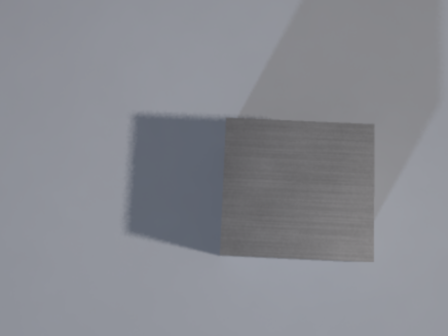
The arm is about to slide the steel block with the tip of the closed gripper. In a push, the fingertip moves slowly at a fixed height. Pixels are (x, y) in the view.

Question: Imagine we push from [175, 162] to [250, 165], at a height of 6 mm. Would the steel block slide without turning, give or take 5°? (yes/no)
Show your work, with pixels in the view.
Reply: In the view, it goes mostly right.
The center of mass is at [292, 194]. Projected to the push's height, it's at [288, 198].
The push's line passes above the center of mass.
Pushing right, above the center of mass, turns it clockwise.
Answer: no
